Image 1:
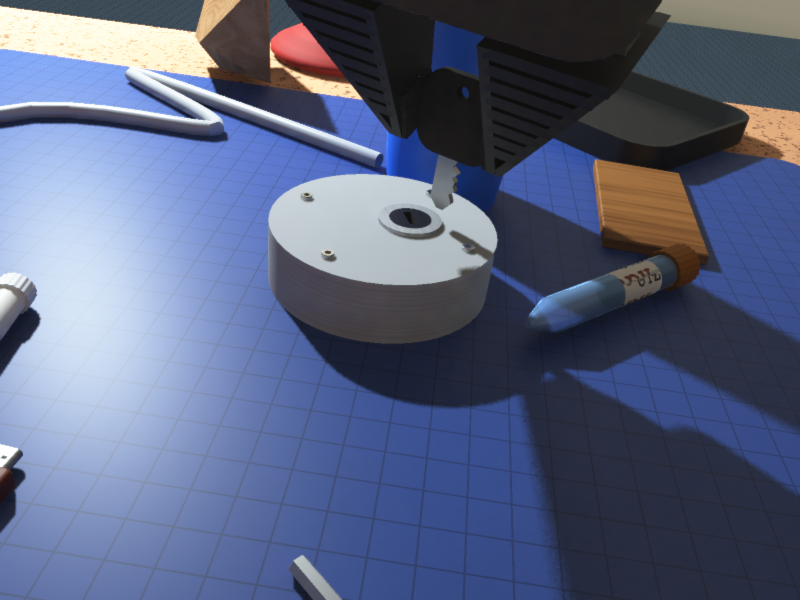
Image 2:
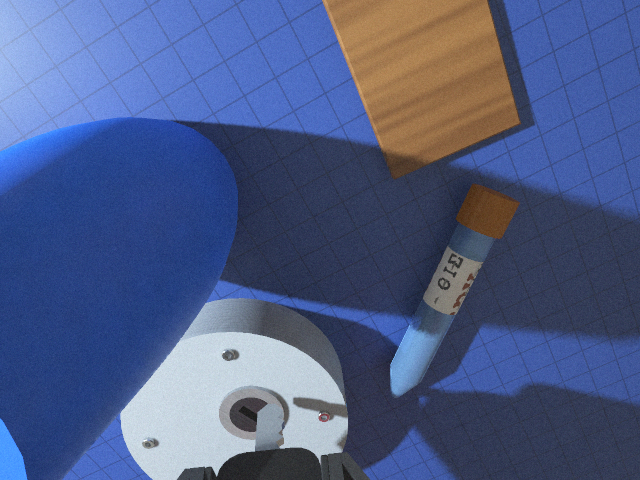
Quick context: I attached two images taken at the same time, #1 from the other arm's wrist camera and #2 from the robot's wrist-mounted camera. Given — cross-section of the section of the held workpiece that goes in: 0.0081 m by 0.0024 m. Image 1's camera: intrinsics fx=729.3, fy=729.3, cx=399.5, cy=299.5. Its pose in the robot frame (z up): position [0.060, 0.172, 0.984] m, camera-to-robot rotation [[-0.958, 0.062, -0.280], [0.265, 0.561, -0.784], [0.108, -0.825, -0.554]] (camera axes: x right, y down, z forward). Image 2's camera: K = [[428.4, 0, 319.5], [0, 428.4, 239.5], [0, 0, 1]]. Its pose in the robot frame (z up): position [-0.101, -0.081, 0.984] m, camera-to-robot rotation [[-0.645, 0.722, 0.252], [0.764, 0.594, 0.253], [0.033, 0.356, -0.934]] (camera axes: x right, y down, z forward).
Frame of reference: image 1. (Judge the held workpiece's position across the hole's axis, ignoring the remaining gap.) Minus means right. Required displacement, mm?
9.4 mm
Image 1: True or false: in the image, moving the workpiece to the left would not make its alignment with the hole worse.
True
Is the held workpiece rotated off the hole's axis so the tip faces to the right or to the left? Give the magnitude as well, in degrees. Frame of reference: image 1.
3° left
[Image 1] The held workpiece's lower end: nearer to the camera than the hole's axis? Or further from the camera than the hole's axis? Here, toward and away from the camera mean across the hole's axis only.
Further
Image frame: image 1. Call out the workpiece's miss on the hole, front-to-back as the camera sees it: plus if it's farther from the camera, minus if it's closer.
+2.4 mm
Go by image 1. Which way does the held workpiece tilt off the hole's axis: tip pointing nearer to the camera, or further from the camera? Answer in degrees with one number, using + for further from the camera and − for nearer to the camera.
1
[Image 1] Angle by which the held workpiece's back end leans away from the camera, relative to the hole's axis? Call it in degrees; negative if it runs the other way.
-1
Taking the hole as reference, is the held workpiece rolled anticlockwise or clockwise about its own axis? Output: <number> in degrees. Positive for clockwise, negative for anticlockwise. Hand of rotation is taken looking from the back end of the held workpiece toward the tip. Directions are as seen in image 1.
-43
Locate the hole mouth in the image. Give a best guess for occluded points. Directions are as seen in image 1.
(410, 218)
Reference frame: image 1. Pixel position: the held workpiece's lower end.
(440, 207)
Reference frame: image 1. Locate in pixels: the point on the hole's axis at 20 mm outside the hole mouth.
(417, 161)
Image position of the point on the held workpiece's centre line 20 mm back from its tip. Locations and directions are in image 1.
(452, 151)
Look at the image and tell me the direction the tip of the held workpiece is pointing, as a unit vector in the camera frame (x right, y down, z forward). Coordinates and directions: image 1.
[-0.16, 0.81, 0.57]
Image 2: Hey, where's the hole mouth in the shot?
(251, 414)
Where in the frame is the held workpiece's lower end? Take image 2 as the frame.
(271, 407)
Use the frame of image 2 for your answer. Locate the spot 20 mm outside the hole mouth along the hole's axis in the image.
(243, 467)
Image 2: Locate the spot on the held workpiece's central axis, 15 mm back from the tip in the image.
(270, 445)
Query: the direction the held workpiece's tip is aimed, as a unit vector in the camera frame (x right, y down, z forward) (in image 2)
[-0.08, -0.35, 0.93]
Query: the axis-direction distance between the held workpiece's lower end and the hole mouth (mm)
4.1
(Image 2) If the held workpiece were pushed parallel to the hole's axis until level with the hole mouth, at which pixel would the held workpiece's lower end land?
(272, 397)
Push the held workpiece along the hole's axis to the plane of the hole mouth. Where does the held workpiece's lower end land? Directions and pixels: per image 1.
(439, 218)
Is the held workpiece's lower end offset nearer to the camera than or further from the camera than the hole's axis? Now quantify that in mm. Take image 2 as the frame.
7.7 mm nearer
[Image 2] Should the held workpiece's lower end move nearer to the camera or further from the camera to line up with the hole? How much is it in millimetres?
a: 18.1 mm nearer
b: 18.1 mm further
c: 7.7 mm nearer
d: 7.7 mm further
d
